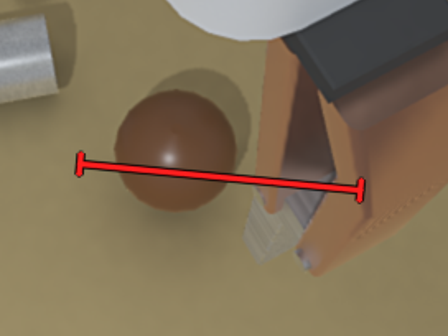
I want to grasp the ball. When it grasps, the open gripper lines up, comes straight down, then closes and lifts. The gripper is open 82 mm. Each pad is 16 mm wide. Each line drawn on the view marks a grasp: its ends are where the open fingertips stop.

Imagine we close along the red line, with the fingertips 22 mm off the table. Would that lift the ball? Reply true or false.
true
